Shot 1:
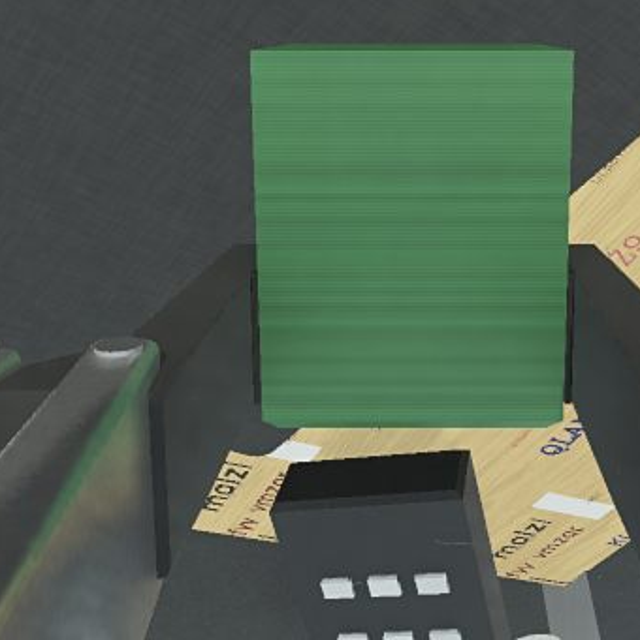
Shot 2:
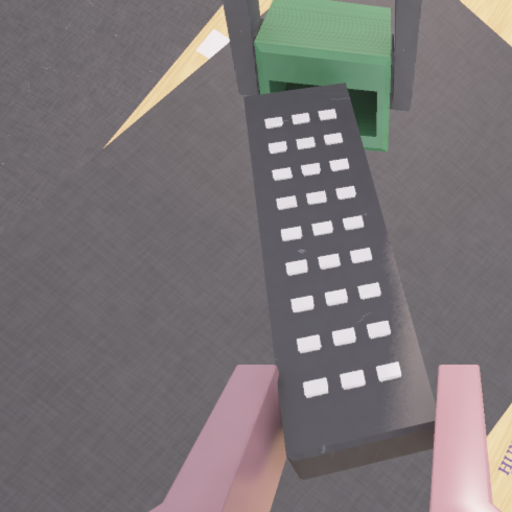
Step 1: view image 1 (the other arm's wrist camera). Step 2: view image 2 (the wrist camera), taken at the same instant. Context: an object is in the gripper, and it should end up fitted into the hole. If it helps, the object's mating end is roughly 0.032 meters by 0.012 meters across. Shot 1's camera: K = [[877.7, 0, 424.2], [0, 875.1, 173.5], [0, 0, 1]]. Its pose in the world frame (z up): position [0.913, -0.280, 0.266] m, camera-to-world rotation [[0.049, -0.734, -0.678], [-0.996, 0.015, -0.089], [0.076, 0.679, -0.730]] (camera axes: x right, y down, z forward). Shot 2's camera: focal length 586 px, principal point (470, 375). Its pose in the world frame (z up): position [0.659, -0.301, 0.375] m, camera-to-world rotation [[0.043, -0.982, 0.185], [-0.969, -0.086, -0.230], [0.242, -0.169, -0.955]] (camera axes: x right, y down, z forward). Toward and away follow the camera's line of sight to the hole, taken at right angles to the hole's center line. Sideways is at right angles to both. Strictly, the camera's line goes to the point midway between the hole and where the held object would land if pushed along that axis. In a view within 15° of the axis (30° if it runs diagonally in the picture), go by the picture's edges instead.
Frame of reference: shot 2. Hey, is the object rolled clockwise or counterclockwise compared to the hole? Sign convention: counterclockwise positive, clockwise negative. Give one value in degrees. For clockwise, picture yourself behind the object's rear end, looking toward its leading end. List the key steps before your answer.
Across its leading end, its midline runs from (252, 111) to (344, 98)
Matched to the hole, that would run from (250, 105) to (345, 105)
So it's rolled about 9° counterclockwise
=> 9
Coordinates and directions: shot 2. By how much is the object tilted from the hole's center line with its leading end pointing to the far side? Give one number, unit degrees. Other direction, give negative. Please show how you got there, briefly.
Leading end at (299, 105)
50 mm back along its center line: (319, 208)
If it were straight, that would be at (280, 183)
The difference has a component of 16.2 px to the far side
At about 3.18 px/mm, that's 16.2 / 3.18 = 5.1 mm
Its rear end leans asin(5.1 / 50) = 6° that way, so its leading end points to the near side
=> -6
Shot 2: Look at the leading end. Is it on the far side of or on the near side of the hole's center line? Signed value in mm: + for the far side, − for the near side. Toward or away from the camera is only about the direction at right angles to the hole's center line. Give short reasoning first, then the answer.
Shot 2: leading end at (299, 105), hole at (324, 109)
Shot 1: leading end at (369, 475), hole at (412, 382)
Let g be the gap along the axis, d the offset away from shot 2's camera, and s the offset to the right in shot 2
s ≈ -8.3 mm
In shot 2 it looks 0.8 mm out along the axis: 0.4 g + 0.91 d + 0.04 s = 0.8
In shot 1 it looks 14.8 mm out along the axis: 0.92 g - 0.38 d - 0.09 s = 14.8
Solving: g = 13.4 mm, d = -4.6 mm
=> -4.6
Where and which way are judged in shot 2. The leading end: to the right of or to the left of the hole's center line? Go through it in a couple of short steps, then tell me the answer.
Leading end at (299, 105), hole at (324, 109)
Gap along the axis ≈ 13.4 mm
Pushed straight in, it lands at (303, 88)
Its miss has a component of 25.6 px left
Scale that way ≈ 3.09 px/mm
Offset = 25.6 / 3.09 = 8.3 mm
=> left
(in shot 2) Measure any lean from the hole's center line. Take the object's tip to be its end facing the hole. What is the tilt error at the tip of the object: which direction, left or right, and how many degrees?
Left, 13°
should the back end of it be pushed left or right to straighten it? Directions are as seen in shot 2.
left
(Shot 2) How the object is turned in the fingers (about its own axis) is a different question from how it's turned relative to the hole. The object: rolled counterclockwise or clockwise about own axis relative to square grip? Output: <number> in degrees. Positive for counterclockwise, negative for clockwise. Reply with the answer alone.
-1
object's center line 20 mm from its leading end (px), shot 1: (395, 570)
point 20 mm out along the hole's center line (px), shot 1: (412, 491)
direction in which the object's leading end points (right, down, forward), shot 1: [-0.20, -0.93, -0.32]
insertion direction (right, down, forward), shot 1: [0.00, -0.99, -0.17]
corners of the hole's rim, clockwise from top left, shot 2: (268, 80), (377, 91), (376, 137), (273, 127)
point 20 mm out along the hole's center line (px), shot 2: (320, 135)
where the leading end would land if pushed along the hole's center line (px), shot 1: (368, 398)
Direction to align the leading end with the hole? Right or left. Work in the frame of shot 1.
right
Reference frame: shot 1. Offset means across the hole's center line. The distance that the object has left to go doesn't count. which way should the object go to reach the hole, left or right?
right
